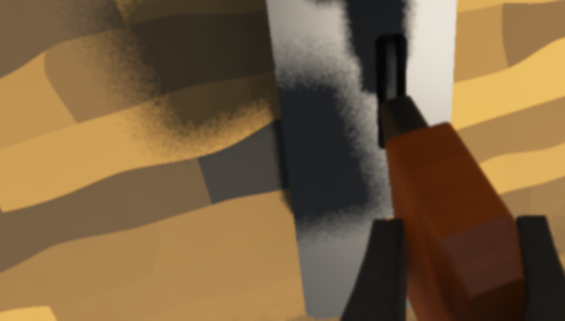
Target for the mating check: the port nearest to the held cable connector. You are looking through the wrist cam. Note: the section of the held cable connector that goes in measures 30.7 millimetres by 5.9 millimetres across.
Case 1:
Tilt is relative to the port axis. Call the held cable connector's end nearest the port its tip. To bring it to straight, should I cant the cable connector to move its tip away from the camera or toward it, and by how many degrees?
Tip toward the camera, 7°

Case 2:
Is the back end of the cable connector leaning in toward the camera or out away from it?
toward

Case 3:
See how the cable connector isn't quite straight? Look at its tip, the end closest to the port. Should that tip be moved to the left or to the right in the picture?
Right

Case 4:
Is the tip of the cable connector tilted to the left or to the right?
The tip is tilted to the left.

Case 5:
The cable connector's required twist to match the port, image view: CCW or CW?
CW

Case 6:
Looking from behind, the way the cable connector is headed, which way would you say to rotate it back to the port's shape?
Clockwise.
